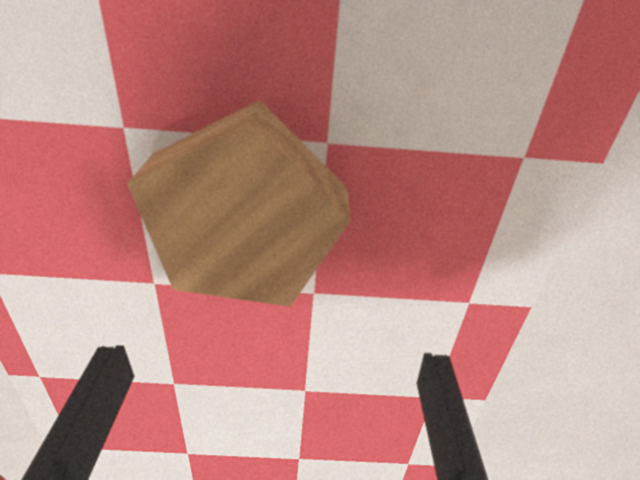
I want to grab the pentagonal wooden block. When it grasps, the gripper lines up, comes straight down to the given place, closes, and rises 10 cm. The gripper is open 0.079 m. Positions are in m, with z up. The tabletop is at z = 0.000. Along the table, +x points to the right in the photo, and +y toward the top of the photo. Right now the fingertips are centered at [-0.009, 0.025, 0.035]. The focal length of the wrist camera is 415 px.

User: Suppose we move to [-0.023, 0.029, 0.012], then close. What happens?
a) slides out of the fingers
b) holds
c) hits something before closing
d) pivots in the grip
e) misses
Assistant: a

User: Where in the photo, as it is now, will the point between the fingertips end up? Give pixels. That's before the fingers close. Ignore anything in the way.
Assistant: [235, 297]

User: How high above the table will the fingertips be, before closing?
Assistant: 0.012 m

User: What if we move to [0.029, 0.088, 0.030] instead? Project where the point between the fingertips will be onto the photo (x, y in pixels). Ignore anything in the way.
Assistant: [451, 139]

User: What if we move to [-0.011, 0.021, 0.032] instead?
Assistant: [270, 364]

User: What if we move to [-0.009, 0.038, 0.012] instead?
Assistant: [280, 276]

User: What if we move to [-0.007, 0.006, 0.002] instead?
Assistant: [291, 326]
